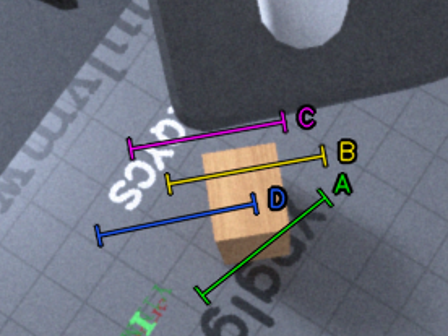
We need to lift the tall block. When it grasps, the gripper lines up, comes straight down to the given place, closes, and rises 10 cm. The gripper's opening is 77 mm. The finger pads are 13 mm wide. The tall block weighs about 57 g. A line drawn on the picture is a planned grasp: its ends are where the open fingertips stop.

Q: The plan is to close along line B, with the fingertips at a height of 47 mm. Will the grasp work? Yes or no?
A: Yes
